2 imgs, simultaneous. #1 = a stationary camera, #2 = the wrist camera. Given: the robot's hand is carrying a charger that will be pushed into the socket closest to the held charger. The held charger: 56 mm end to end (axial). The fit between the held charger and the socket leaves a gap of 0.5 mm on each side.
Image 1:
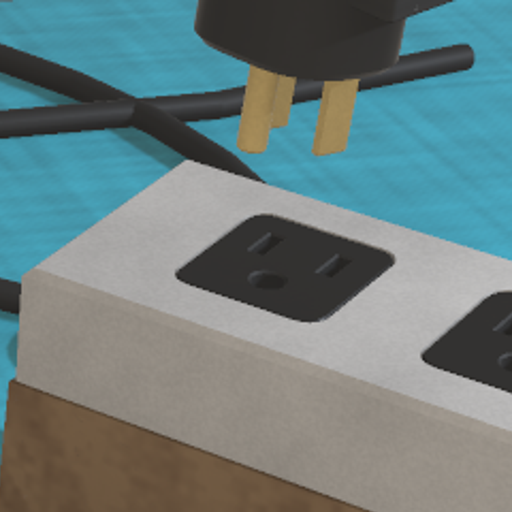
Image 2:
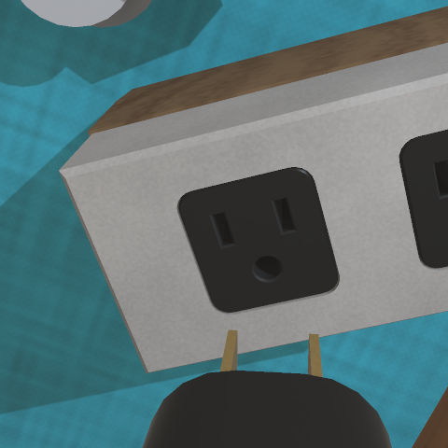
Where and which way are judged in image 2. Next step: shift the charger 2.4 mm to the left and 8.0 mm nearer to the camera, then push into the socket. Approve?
Not yet. Swing the charger's tail end 2° to the right and 9° further from the camera, pivoting on its tip. Twist it 16° anticlockwise, as seen from its tail end. Then make that move, and push it straight in.
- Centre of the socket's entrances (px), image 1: [285, 266]
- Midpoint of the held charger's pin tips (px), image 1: [276, 144]
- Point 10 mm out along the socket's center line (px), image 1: [291, 212]
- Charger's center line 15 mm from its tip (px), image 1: [293, 54]
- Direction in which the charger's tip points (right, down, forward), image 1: [-0.09, 0.89, 0.44]
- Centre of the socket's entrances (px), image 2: [260, 245]
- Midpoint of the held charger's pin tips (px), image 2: [272, 377]
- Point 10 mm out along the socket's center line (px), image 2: [259, 275]
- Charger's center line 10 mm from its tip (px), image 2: [269, 425]
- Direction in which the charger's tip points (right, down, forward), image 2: [0.05, -0.17, 0.98]
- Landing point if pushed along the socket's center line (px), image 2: [271, 278]
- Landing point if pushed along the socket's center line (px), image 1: [261, 286]
